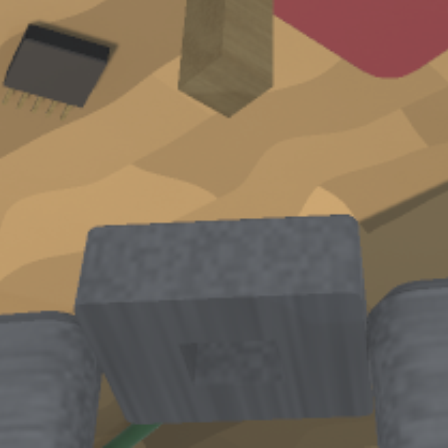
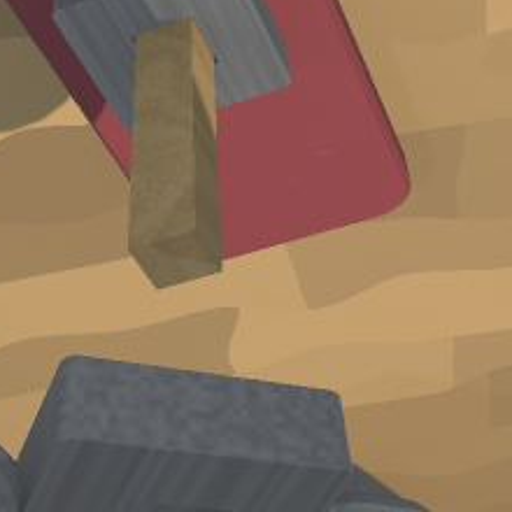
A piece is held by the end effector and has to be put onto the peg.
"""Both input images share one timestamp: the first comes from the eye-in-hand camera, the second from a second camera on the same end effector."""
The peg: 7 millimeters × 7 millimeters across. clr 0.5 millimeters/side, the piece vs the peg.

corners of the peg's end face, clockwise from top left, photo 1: (177, 89), (221, 56), (273, 86), (228, 118)
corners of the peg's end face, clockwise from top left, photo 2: (127, 249), (195, 229), (222, 271), (157, 290)
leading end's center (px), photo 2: (163, 449)
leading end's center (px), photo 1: (238, 286)
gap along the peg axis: 20 mm
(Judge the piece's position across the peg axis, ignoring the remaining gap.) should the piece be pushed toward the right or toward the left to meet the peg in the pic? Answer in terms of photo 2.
toward the right
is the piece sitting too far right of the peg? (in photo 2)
no
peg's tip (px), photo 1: (225, 88)
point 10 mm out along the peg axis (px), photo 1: (220, 172)
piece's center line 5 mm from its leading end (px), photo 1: (235, 344)
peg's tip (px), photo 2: (175, 260)
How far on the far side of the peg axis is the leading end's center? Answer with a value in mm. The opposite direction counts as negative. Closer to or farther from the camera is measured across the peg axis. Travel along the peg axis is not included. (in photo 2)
-3
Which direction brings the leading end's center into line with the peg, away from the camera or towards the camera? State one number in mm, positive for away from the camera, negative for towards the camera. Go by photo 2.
+3
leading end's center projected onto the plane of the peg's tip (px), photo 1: (244, 99)
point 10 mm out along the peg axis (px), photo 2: (175, 352)
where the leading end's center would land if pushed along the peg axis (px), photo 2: (165, 244)
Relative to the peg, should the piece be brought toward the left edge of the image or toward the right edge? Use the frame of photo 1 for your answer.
It should be brought toward the left edge.
